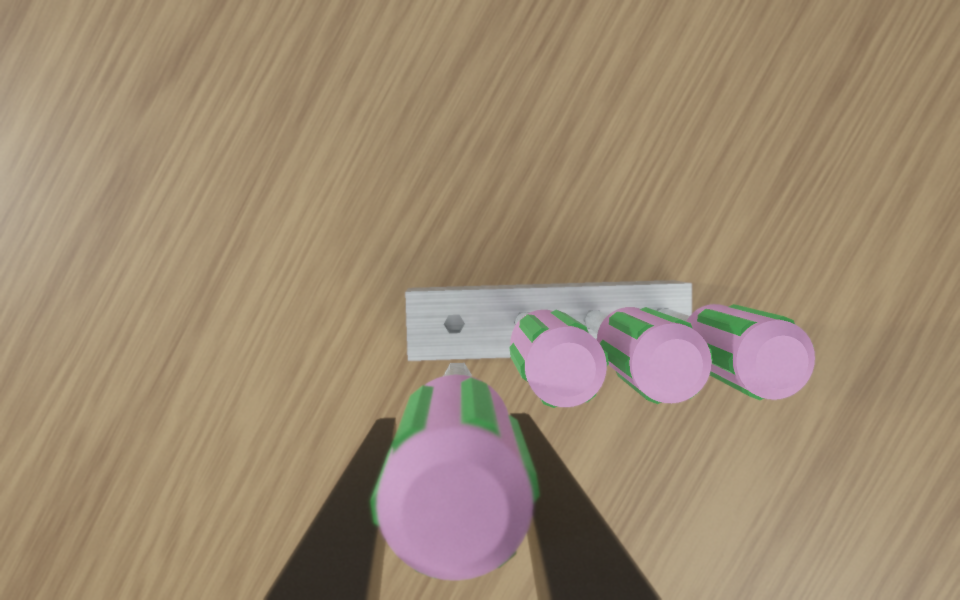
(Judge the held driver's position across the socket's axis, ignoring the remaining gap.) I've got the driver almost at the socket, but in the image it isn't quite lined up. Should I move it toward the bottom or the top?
top

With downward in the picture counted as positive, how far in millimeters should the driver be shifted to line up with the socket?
-4.0 mm

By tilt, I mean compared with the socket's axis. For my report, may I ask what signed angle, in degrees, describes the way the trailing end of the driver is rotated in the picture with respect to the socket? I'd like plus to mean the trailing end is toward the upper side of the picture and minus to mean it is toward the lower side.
+2°

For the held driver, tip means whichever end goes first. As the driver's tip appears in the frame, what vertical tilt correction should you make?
Tip tilted up
